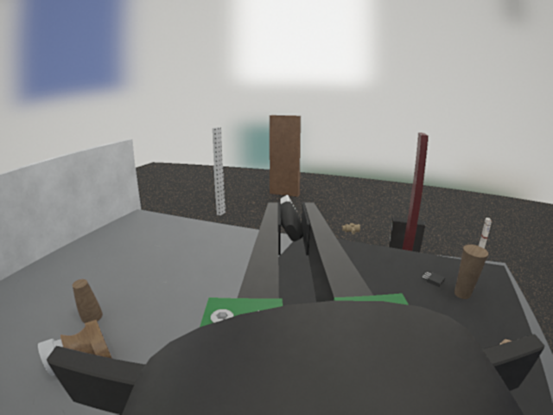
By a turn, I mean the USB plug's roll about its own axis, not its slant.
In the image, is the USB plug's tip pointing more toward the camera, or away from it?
Away
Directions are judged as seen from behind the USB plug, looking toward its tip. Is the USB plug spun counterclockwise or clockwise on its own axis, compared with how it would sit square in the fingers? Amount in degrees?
Counterclockwise, 30°
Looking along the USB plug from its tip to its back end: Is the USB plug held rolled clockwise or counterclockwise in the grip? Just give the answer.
Clockwise
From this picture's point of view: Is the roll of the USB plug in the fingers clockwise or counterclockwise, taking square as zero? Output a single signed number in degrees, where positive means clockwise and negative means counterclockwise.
-30
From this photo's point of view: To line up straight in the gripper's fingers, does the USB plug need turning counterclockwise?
No
